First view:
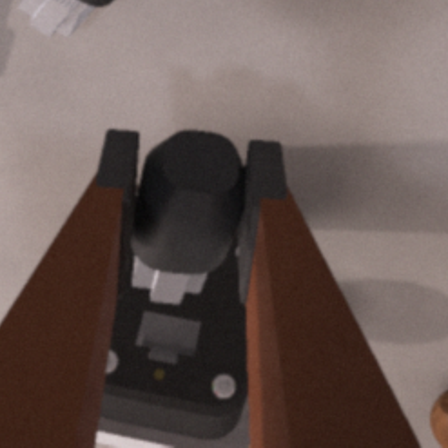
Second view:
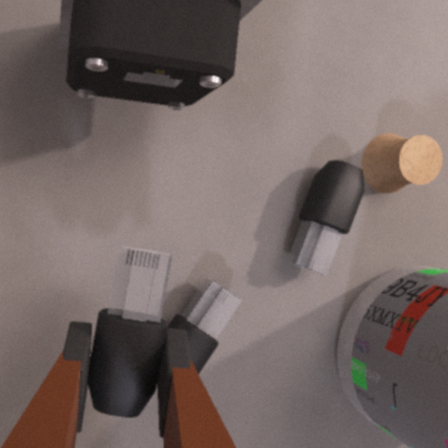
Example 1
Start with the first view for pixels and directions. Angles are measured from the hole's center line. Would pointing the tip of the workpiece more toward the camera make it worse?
No

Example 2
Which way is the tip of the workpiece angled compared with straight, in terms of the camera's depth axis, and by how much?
Away from the camera, 2°

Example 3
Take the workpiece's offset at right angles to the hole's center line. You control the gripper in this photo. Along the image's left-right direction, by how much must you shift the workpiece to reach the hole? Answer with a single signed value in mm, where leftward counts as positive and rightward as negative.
-1.5 mm

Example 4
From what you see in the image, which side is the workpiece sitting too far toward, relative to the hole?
The left

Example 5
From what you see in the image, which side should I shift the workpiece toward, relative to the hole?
The right

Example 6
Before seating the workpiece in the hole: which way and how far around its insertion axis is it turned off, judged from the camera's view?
counterclockwise 8°

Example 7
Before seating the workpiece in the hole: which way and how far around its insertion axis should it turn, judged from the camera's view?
clockwise 8°

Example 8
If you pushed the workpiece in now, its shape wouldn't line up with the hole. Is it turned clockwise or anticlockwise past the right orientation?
It's turned anticlockwise past it.

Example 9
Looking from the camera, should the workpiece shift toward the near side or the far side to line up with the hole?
Far side

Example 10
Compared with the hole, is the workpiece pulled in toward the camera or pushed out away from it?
Pulled in

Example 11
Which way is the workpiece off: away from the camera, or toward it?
toward

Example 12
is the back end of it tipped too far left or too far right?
right

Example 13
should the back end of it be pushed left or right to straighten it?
left

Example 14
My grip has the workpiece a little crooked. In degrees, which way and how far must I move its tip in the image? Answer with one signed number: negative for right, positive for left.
-5°
